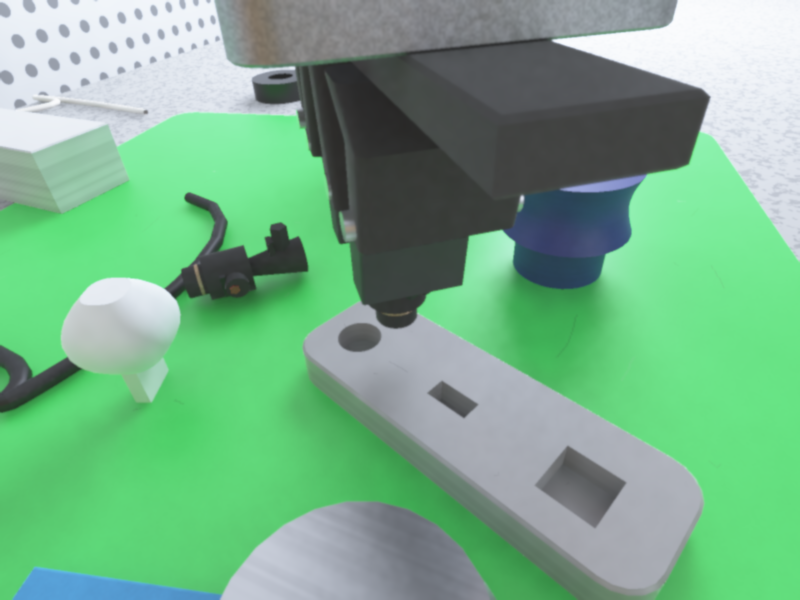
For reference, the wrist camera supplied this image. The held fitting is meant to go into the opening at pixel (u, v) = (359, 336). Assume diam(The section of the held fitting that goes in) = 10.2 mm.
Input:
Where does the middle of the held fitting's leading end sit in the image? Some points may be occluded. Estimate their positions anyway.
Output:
[396, 316]

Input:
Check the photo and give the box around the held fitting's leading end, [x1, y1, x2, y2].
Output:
[377, 304, 416, 328]

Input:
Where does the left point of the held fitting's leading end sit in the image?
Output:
[377, 317]

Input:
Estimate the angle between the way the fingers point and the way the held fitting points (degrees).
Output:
0.1

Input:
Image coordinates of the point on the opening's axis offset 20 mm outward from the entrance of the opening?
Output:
[352, 274]

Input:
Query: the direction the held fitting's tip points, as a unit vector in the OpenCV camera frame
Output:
[0.04, 0.80, 0.59]

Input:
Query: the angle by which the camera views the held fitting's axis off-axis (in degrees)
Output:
51.4

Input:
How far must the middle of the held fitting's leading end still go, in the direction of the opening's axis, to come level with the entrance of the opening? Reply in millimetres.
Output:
10.6 mm

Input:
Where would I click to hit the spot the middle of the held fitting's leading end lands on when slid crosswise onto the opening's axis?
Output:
[355, 305]

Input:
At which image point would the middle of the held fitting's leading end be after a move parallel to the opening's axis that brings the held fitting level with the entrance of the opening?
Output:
[398, 347]

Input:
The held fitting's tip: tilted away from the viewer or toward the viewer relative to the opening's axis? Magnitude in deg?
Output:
0.8° toward

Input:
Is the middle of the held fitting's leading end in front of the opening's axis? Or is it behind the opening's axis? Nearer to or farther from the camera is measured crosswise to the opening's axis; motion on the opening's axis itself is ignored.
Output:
in front

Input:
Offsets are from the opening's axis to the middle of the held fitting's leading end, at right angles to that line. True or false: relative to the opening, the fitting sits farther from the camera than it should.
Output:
False
